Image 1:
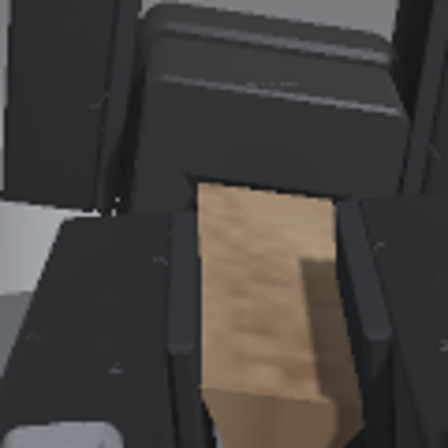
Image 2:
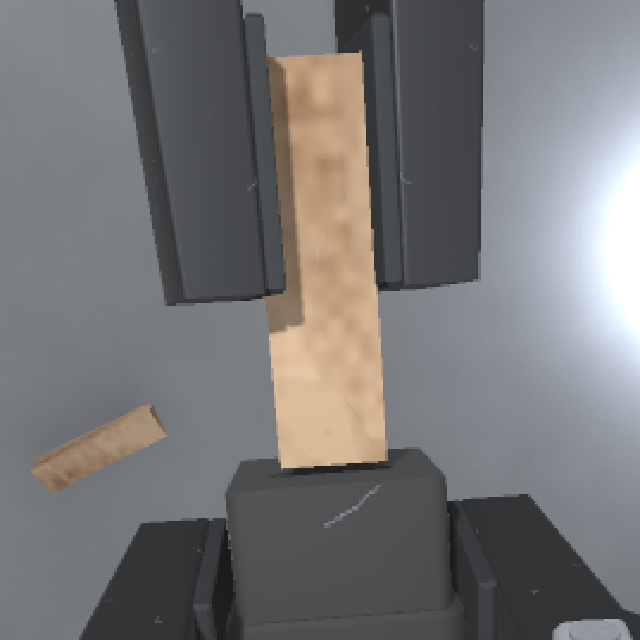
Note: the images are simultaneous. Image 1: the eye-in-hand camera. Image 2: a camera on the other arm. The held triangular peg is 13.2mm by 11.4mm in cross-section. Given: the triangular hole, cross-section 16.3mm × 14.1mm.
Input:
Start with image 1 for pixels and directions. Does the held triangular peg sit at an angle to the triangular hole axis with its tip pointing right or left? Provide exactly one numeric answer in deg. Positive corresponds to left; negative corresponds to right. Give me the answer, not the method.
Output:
0
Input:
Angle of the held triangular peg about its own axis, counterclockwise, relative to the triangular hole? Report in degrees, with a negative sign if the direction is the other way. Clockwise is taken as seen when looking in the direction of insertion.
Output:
0
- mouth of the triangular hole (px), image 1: (258, 232)
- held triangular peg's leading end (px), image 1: (259, 228)
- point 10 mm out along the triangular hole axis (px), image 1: (262, 270)
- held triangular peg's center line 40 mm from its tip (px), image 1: (277, 411)
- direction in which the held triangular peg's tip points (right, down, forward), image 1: [-0.06, -0.43, 0.90]
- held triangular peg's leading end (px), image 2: (333, 460)
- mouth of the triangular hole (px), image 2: (333, 467)
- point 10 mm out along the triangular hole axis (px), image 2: (327, 387)
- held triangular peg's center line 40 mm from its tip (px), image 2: (307, 114)
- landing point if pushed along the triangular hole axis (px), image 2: (333, 468)
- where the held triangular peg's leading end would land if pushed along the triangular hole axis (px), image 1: (259, 224)
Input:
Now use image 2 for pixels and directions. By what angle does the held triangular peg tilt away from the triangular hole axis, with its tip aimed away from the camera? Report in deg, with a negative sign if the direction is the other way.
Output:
0
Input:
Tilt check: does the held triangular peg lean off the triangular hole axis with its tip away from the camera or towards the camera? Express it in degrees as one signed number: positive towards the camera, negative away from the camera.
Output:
0
